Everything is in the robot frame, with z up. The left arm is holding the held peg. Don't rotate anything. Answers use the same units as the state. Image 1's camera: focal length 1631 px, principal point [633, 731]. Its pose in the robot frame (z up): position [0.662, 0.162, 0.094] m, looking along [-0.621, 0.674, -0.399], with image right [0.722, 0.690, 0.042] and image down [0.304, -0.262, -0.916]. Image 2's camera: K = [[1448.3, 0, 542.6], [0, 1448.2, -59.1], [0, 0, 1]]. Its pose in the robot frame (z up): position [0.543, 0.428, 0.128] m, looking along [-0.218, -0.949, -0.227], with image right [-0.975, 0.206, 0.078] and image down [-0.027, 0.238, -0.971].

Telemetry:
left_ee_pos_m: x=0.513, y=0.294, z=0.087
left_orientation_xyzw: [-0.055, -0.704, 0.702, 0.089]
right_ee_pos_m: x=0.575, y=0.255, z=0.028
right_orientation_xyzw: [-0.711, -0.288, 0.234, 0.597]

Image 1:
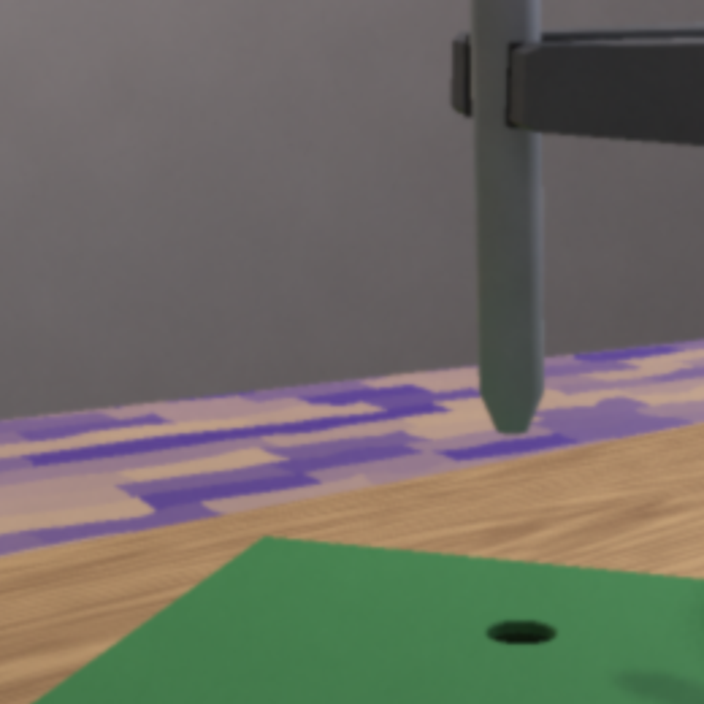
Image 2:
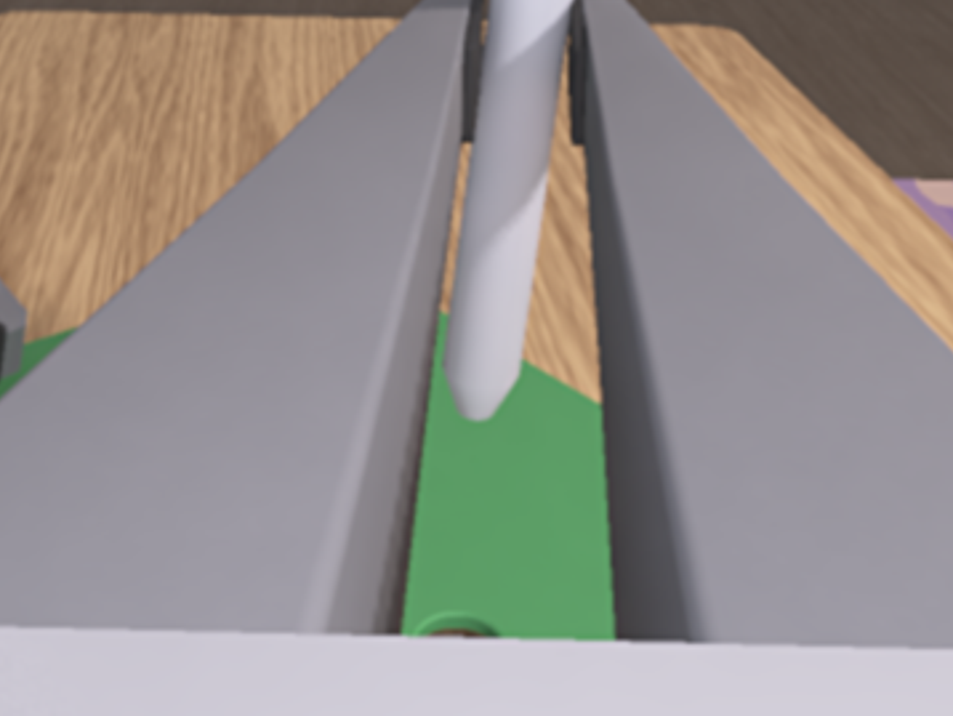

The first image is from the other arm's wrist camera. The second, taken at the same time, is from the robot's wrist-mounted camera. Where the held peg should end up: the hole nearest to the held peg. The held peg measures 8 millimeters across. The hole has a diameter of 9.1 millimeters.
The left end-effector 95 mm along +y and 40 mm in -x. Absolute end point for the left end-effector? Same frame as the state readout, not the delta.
x=0.473, y=0.389, z=0.087
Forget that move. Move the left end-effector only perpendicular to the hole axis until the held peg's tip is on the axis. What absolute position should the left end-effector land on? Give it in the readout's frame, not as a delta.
x=0.513, y=0.296, z=0.087
